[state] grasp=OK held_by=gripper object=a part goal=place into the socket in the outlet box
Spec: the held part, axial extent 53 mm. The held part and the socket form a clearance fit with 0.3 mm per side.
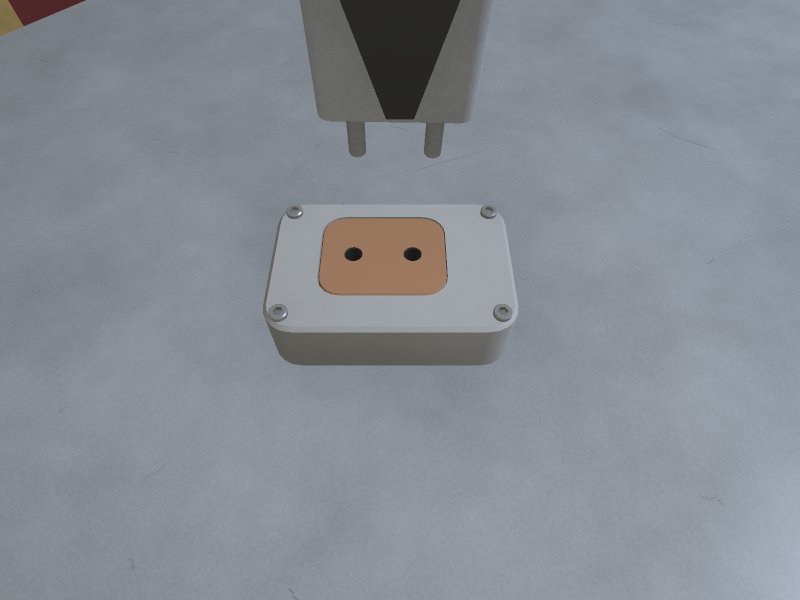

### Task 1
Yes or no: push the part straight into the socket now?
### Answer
No. Tilt the part's top 7° farther from the camera, pivoting on its lower end. Shift the part 4.1 mm left and 0.9 mm farther from the camera. Then push it straight in.
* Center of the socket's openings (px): [383, 254]
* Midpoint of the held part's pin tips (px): [394, 152]
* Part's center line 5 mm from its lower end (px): [395, 138]
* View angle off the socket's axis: 40°
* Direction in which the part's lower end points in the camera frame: [-0.02, 0.47, 0.88]
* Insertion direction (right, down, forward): [0.00, 0.58, 0.82]
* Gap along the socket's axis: 40.7 mm
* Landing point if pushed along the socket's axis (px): [396, 255]
